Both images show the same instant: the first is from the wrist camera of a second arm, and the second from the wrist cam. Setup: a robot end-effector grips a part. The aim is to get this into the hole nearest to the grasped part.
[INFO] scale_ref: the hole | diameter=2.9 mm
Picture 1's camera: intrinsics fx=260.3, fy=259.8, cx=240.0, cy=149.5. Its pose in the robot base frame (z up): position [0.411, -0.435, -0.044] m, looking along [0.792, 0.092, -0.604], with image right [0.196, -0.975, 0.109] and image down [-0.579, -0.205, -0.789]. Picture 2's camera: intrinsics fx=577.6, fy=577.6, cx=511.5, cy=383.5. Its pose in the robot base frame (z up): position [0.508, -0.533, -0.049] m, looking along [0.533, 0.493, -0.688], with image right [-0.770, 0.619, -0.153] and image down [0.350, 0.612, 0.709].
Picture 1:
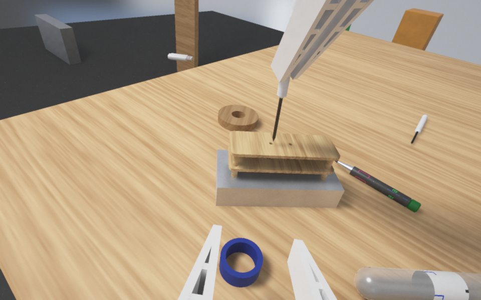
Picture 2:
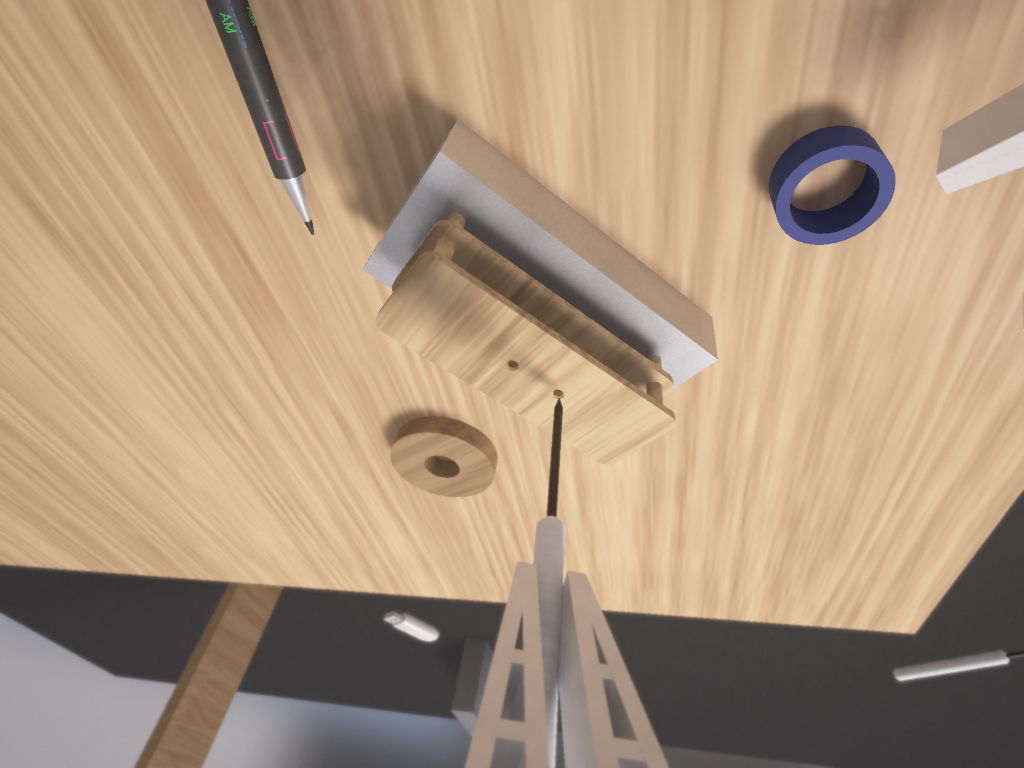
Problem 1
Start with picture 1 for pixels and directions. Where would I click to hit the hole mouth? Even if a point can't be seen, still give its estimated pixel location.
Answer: [271, 143]

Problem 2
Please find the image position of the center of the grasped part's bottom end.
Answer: [273, 141]

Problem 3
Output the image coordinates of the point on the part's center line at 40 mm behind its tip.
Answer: [281, 96]

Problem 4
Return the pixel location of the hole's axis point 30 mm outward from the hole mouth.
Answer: [278, 111]

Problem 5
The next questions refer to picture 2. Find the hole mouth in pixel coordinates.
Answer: [557, 394]

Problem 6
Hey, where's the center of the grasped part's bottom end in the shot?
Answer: [559, 398]

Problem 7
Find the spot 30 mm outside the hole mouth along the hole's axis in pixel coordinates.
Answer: [546, 477]

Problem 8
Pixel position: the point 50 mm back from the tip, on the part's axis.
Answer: [548, 558]

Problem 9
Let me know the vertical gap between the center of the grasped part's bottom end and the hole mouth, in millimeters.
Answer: 3 mm

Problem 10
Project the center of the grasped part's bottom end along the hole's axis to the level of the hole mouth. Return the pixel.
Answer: [560, 390]

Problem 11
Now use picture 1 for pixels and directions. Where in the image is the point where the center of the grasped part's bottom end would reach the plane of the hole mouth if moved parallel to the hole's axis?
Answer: [272, 144]

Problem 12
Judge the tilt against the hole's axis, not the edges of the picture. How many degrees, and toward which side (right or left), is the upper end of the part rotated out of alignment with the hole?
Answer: 2° to the left

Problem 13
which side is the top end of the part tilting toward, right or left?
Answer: left

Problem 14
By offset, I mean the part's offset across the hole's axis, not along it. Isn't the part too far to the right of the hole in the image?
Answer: Yes

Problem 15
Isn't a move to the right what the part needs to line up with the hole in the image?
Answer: No

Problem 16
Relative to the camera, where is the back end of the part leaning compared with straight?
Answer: Toward the camera

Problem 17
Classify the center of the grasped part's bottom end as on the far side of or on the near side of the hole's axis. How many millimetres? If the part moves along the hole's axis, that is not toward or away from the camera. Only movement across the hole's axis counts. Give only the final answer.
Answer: Near side, 2 mm

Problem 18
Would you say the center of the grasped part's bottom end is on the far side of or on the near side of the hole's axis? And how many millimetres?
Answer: Near side, 2 mm

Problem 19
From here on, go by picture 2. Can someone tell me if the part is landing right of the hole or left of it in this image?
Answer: It's landing right of it.

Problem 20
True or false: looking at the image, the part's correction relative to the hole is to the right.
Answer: False

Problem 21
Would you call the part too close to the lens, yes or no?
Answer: Yes

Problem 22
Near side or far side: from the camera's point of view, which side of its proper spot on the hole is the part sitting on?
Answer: Near side
